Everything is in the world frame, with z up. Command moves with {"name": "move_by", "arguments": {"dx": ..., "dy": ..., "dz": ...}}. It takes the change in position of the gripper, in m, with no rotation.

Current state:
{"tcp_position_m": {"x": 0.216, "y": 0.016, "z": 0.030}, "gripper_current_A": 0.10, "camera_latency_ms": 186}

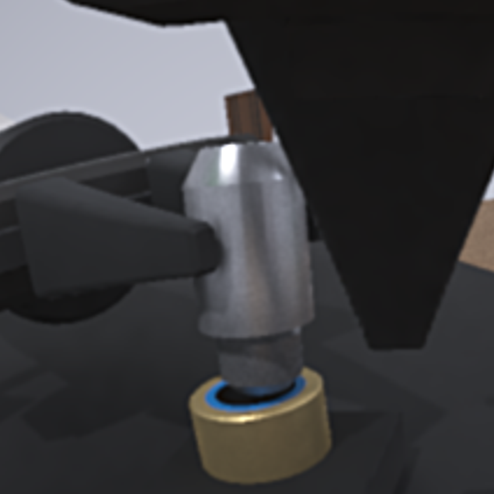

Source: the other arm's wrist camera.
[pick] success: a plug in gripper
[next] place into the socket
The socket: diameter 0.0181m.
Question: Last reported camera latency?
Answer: 186 ms
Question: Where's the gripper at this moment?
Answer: {"x": 0.216, "y": 0.016, "z": 0.030}
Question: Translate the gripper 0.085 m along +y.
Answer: {"name": "move_by", "arguments": {"dx": 0.000, "dy": 0.085, "dz": 0.000}}
